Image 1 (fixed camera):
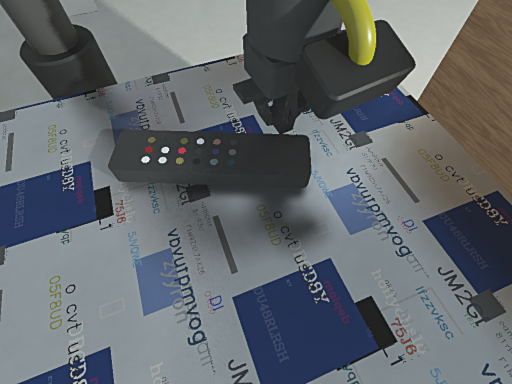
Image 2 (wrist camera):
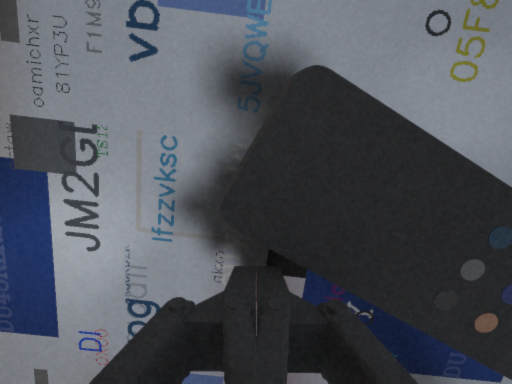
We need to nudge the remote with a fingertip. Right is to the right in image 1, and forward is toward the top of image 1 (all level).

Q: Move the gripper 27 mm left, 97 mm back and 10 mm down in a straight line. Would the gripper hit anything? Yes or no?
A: Yes
